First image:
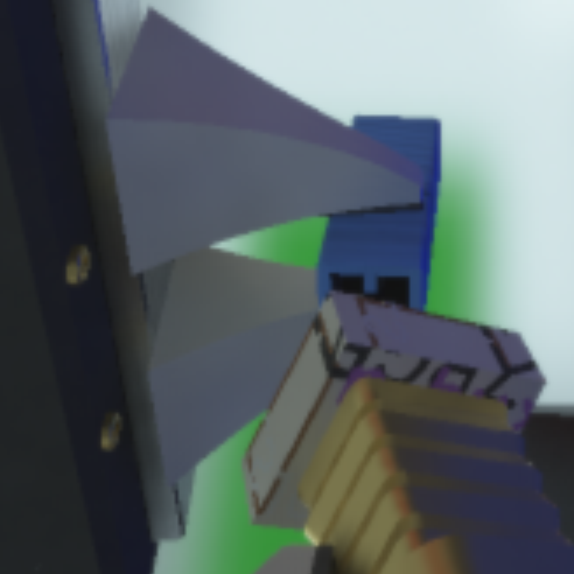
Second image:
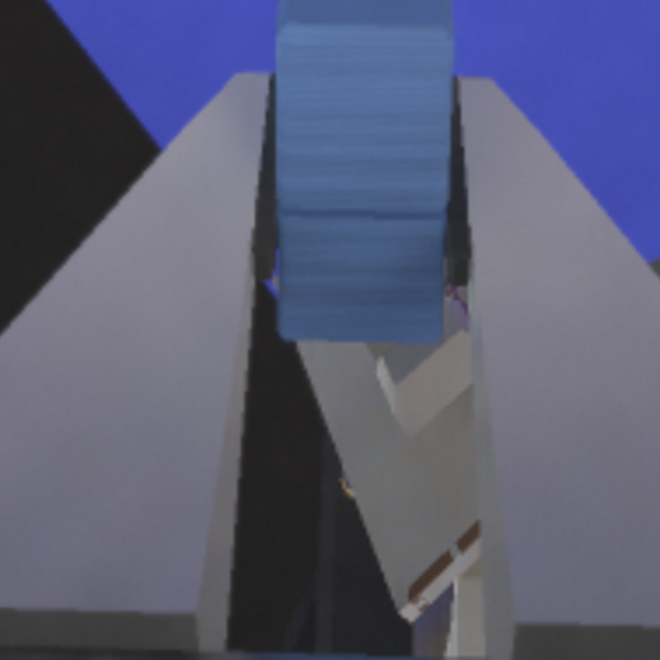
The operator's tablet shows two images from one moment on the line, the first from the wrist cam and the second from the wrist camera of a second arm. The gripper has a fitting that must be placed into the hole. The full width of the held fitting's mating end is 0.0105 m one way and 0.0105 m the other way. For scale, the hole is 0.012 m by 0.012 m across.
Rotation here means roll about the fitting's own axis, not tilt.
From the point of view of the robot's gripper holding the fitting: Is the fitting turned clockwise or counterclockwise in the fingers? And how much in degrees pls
27° clockwise
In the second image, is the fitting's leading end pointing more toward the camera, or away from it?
toward
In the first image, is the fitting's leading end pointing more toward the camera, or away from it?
away
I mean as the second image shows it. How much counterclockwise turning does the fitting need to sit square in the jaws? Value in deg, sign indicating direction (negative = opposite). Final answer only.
-27
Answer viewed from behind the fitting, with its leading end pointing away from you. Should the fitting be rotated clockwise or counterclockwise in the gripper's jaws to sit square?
counterclockwise
